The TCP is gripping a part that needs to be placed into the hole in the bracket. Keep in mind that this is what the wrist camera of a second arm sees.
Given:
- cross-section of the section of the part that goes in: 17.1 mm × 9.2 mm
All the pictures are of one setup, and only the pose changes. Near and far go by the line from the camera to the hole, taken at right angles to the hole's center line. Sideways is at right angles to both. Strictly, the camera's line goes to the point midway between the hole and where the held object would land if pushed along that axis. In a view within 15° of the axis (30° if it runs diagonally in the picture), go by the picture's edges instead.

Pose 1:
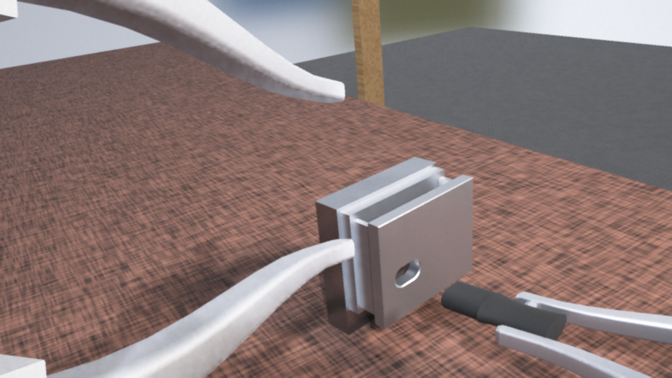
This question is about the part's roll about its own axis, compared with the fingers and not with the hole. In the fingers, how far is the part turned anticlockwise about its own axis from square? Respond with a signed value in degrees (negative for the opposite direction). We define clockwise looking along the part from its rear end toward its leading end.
-0.9

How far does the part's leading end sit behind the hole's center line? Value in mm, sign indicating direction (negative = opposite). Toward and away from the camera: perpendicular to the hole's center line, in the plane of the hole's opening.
-4.3
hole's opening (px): (408, 273)
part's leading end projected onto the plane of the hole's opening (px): (403, 272)

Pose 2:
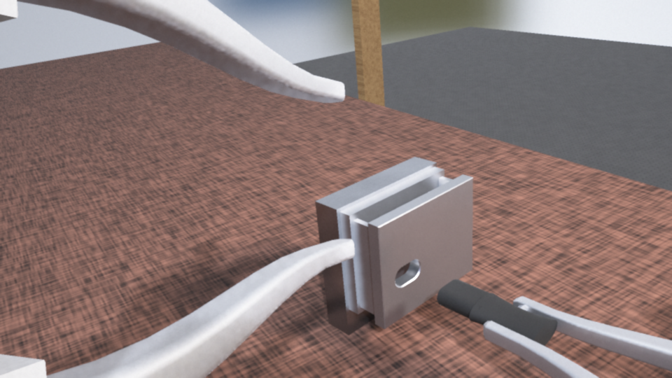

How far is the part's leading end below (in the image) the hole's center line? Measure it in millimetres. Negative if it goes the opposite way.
0.0

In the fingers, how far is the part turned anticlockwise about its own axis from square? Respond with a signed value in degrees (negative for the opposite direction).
0.0

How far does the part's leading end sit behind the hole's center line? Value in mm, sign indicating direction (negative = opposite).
0.0
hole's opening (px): (408, 273)
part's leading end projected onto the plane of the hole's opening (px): (408, 273)

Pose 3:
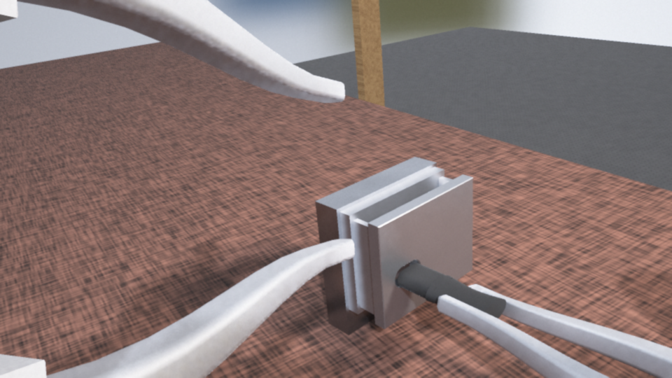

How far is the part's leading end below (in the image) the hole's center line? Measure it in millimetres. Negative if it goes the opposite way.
0.4

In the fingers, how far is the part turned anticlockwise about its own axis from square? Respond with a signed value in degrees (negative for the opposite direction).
14.0

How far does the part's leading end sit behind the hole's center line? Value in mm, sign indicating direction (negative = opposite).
0.2
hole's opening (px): (408, 273)
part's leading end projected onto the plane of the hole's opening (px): (408, 274)

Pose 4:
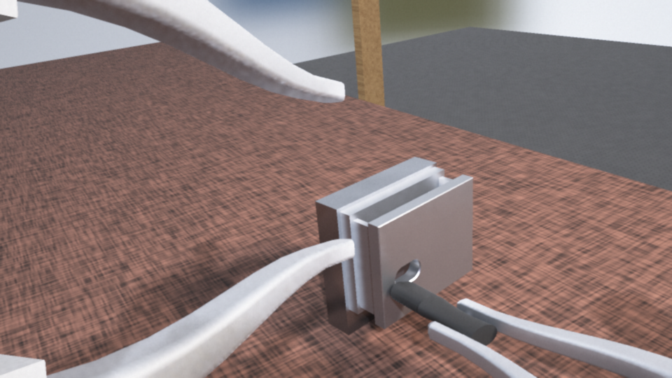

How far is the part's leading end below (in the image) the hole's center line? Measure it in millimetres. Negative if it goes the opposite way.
8.7

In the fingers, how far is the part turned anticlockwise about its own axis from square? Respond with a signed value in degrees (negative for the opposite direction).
-23.9

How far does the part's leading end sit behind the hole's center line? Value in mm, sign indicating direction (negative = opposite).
-1.9
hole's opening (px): (408, 273)
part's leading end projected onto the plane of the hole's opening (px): (398, 288)

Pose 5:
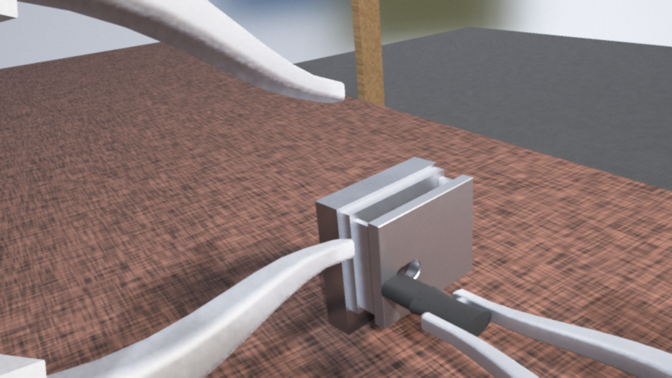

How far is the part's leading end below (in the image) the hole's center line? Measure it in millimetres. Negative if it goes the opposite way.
8.3

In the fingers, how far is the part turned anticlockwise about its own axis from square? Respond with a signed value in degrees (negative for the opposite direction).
0.0

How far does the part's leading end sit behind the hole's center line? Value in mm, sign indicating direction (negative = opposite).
-8.1
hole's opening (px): (408, 273)
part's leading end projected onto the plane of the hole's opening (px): (392, 284)

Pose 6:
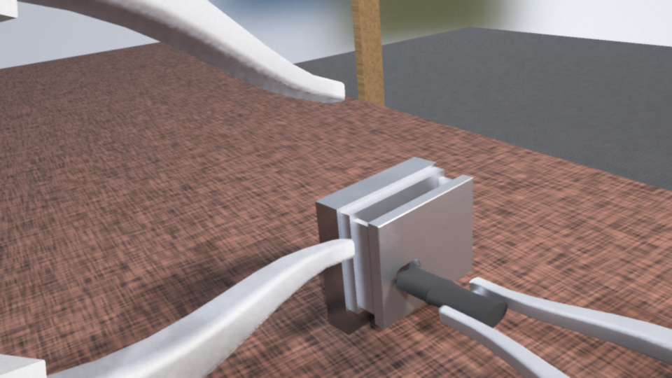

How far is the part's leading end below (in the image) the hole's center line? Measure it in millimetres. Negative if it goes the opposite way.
2.1

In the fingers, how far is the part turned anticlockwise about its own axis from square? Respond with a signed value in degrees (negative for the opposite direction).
-11.4

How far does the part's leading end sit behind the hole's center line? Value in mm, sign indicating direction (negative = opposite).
-2.5
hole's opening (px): (408, 273)
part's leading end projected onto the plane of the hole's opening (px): (403, 276)
